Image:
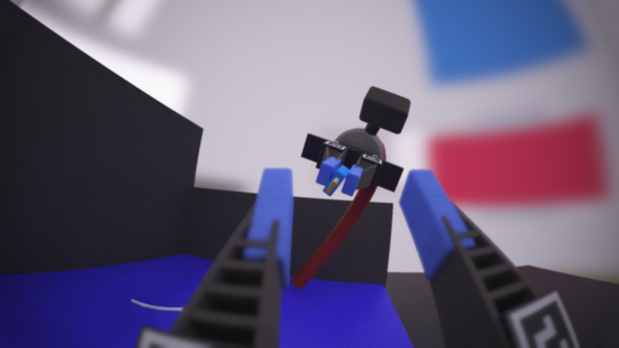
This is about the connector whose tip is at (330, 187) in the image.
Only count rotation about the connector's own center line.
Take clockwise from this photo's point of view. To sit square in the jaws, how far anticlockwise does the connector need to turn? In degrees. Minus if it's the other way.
17
